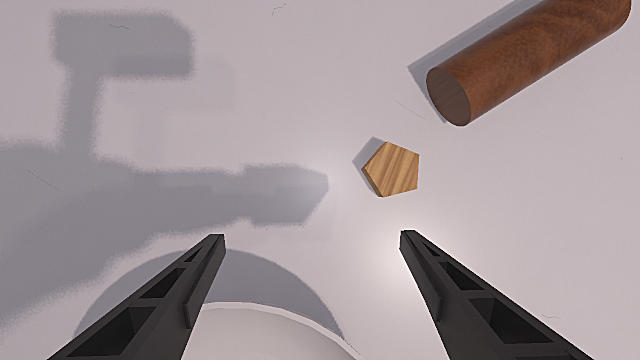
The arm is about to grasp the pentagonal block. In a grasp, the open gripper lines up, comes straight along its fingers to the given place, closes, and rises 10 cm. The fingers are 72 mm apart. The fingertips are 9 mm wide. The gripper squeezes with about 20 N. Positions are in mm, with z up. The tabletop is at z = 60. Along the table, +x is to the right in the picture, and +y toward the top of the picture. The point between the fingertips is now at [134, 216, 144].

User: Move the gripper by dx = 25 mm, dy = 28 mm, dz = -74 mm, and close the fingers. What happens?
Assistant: A finger hits the pentagonal block on the way in.

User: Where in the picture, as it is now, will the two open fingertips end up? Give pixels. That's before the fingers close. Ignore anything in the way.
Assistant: [296, 179] and [407, 177]

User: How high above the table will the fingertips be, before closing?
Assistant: 10 mm

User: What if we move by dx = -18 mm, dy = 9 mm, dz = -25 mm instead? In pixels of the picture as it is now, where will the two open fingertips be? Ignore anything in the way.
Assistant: [202, 215] and [350, 212]

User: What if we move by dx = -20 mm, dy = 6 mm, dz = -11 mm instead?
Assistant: [186, 224] and [348, 221]
